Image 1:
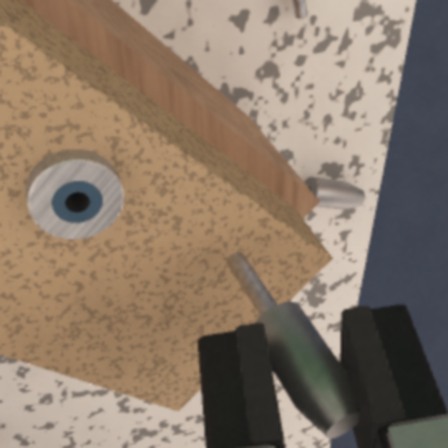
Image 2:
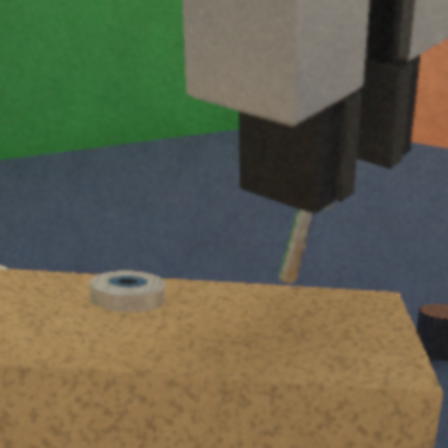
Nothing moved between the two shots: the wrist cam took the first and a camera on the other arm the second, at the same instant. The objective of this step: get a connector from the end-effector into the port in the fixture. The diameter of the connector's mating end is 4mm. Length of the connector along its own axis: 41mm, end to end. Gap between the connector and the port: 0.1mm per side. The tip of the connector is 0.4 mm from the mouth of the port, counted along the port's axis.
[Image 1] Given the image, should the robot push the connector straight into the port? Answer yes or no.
No. Swing the connector's tail end 4° to the left and 10° nearer to the camera, pivoting on its tip. Move the connector 22.5 mm to the left and 25.9 mm nearer to the camera. Then guide it straight in.
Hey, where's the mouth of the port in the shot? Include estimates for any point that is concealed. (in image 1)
x=77, y=202
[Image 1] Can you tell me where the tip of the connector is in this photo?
x=234, y=257
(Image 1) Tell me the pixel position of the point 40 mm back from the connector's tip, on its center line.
x=340, y=419
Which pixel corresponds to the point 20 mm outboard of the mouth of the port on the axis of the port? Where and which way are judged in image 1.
x=96, y=274
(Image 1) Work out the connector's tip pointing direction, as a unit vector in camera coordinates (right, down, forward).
[-0.46, -0.66, 0.59]
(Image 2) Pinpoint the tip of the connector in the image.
x=286, y=280
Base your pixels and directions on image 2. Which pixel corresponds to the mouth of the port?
x=128, y=281
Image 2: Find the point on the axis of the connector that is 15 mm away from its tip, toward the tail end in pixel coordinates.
x=305, y=214
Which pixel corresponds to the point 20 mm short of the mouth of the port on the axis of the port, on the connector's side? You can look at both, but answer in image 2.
x=129, y=187
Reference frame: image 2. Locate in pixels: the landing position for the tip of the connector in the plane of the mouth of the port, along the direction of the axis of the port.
x=286, y=282
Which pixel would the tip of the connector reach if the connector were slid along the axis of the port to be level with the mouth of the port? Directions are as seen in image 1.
x=233, y=256
